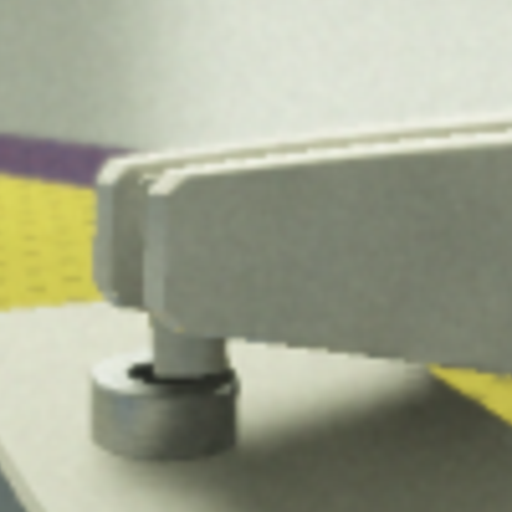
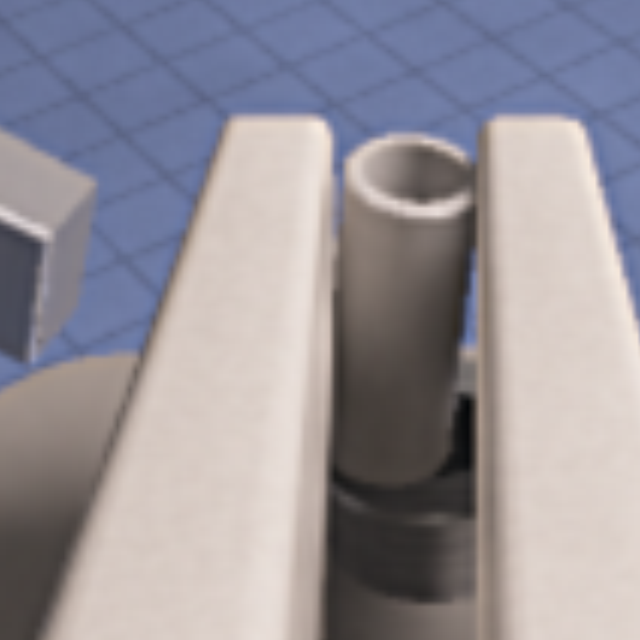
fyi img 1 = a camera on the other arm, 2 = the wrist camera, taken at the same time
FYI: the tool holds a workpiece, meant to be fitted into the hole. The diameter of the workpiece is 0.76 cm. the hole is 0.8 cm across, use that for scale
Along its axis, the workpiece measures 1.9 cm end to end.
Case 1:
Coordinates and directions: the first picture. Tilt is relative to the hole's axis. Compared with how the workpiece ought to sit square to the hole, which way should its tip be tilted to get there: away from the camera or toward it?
Away from the camera

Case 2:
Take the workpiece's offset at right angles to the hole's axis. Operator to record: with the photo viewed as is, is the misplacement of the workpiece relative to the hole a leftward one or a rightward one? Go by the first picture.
Rightward

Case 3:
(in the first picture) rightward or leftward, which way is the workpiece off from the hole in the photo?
rightward

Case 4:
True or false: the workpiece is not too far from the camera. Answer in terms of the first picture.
True
